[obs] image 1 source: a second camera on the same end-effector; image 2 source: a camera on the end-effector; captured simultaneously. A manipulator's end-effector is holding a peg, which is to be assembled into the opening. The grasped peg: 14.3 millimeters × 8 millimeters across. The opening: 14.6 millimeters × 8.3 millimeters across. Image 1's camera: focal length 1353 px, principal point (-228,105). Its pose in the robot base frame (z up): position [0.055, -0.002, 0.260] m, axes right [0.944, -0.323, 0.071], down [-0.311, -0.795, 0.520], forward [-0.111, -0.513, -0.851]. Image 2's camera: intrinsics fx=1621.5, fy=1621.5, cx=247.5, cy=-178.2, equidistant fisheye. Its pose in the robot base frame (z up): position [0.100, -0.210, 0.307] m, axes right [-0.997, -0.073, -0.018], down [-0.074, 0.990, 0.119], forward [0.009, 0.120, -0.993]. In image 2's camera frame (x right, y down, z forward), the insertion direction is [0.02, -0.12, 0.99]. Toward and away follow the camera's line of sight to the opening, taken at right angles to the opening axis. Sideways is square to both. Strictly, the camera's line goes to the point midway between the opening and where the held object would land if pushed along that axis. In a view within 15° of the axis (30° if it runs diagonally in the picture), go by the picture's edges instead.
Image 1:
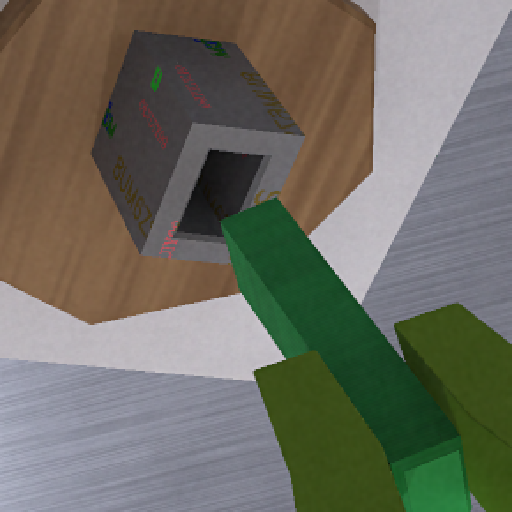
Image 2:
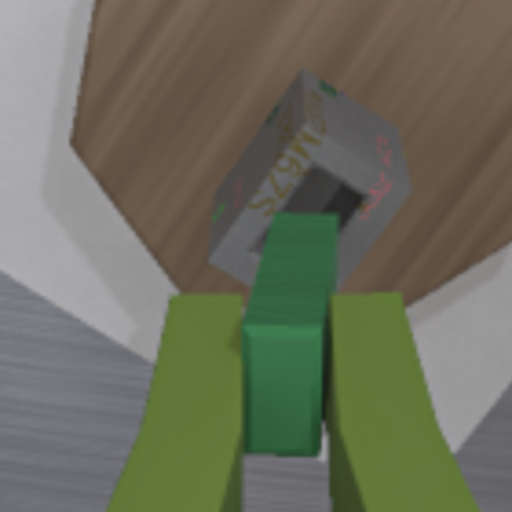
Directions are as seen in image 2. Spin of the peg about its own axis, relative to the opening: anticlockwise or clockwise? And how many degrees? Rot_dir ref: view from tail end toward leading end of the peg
anticlockwise, 33°
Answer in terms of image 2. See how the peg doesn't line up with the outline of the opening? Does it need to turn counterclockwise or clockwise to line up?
clockwise
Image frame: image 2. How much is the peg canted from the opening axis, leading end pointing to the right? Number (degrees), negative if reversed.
4
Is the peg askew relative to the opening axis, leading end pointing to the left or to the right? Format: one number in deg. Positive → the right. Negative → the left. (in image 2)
4
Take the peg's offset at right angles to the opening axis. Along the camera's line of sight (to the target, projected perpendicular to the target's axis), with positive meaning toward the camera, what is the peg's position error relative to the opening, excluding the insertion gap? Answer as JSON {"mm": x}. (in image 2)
{"mm": -0.8}
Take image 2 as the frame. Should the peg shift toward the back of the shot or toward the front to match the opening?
Toward the front
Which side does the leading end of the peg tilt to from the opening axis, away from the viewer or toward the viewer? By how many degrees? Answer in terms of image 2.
away, 5°
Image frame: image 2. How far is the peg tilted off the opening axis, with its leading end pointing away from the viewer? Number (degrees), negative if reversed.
5
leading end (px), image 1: (254,240)
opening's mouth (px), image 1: (221,197)
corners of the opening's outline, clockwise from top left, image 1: (211,152), (265,158), (230,240), (177,234)
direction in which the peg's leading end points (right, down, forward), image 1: [-0.17, -0.56, 0.81]
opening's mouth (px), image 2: (309,226)
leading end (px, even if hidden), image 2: (305,265)
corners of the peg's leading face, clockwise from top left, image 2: (281,217), (331,219), (329,312), (280,311)
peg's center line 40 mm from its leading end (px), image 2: (283,382)
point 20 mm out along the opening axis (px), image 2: (312,285)
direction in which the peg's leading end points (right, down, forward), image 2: [0.09, -0.03, 1.00]
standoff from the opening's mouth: 11.7 mm
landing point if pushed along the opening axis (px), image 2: (304,232)
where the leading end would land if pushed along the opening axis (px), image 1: (224,191)
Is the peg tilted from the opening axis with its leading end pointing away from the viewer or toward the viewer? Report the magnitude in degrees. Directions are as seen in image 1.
toward, 6°
